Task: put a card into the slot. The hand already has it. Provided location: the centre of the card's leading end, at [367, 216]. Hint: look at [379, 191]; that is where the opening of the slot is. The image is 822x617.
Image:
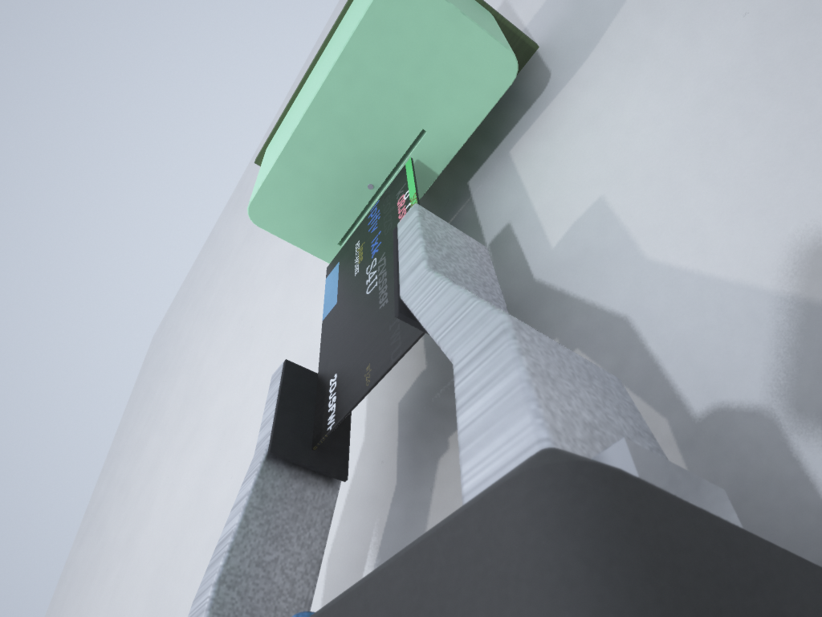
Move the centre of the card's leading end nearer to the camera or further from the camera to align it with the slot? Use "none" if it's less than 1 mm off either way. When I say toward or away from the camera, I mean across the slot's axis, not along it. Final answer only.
nearer
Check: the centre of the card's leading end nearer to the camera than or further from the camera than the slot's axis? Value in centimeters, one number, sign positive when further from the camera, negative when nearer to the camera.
0.8
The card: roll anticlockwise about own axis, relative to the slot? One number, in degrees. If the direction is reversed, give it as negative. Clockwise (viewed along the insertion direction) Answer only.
-1
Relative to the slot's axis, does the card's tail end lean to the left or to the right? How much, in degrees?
right, 1°
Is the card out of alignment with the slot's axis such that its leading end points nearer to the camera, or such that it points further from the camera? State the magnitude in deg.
further, 1°
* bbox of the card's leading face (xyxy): [328, 160, 410, 265]
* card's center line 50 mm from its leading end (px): [368, 301]
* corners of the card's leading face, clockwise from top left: [408, 160], [410, 161], [330, 265], [328, 264]
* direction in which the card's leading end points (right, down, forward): [-0.06, -0.62, 0.78]
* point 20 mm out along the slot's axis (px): [379, 221]
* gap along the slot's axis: 0.3 cm
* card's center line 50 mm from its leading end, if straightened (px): [365, 304]
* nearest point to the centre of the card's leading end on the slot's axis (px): [379, 196]
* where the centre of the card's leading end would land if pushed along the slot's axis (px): [367, 211]
